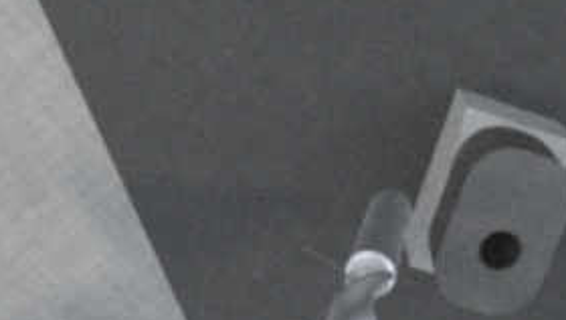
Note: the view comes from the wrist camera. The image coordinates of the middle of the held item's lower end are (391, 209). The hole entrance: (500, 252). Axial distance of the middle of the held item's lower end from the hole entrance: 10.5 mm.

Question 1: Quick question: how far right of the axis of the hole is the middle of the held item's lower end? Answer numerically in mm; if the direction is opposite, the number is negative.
-20
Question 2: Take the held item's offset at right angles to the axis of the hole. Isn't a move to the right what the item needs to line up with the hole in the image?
Yes
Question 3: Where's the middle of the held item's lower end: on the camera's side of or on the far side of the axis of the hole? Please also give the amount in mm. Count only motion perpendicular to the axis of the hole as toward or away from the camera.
camera's side, 20 mm
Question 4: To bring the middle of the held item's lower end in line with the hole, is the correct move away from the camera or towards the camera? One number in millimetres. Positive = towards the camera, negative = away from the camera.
-20
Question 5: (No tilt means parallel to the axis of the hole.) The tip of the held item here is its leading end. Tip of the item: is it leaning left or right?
Right.
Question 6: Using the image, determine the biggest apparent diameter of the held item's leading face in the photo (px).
34 px
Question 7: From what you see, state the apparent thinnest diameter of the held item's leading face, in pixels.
33 px
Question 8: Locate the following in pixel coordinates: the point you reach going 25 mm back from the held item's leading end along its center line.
(376, 254)
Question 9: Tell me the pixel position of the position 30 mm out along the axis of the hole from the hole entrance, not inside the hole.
(521, 303)
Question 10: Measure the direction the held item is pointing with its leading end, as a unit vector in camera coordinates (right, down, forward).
[0.14, -0.49, 0.86]
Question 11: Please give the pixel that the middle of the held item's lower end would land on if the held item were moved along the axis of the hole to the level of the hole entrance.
(389, 195)
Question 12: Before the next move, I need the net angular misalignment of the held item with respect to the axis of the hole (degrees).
8 degrees
